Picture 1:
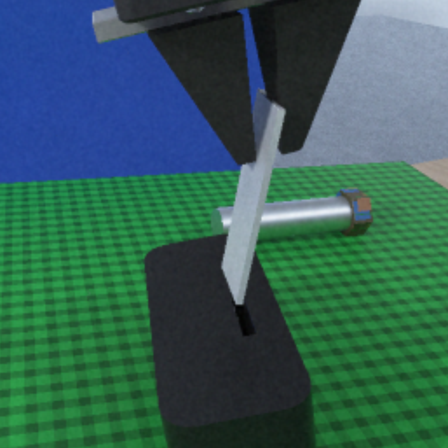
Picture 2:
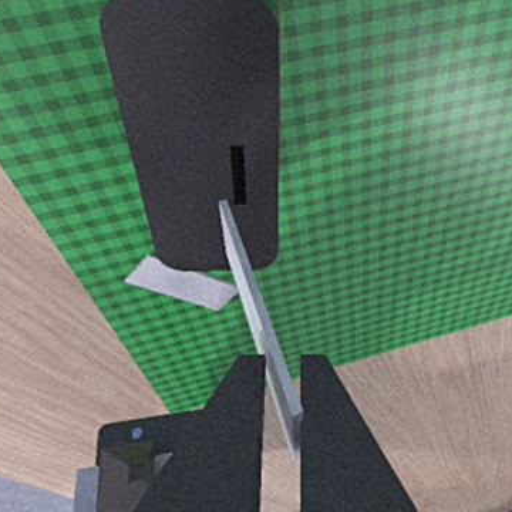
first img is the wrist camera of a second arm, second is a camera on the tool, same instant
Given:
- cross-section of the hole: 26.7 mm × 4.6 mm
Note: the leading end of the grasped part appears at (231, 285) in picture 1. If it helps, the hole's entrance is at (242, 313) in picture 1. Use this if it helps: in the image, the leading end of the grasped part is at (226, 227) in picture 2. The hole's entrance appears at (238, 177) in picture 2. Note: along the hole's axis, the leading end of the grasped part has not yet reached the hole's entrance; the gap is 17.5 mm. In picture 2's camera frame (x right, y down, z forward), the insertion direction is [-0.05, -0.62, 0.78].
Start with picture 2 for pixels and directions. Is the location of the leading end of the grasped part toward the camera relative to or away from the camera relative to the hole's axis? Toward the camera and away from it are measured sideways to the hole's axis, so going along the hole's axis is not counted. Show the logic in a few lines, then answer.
Picture 2: tip at (226, 227), hole at (238, 177)
Picture 1: tip at (231, 285), hole at (242, 313)
Let g be the gap along the axis, d the offset away from picture 2's camera, and s the offset to the right in picture 2
s ≈ -2.5 mm
In picture 2 it looks 16.7 mm out along the axis: 0.64 g + 0.77 d + 0.01 s = 16.7
In picture 1 it looks 9.9 mm out along the axis: 0.81 g - 0.59 d - 0.01 s = 9.9
Solving: g = 17.4 mm, d = 7.2 mm
=> Away
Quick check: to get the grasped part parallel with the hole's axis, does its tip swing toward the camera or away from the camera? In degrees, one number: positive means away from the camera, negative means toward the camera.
-3
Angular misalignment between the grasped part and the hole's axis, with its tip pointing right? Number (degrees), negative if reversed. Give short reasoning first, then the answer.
Tip at (226, 227)
50 mm back along its center line: (273, 366)
If it were straight, that would be at (211, 378)
The difference has a component of 61.2 px right
At about 4.15 px/mm, that's 61.2 / 4.15 = 14.7 mm
Its back end leans asin(14.7 / 50) = 17° that way, so its tip points left
=> -17
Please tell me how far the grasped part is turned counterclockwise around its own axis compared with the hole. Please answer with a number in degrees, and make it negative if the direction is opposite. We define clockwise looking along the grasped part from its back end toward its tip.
2
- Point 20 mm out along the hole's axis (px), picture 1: (236, 267)
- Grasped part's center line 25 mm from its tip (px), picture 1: (244, 221)
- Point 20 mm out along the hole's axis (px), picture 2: (235, 217)
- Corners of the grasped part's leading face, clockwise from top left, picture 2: (218, 200), (226, 199), (233, 251), (226, 253)
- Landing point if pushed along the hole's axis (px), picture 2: (230, 192)
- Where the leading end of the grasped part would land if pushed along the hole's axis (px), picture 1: (237, 325)
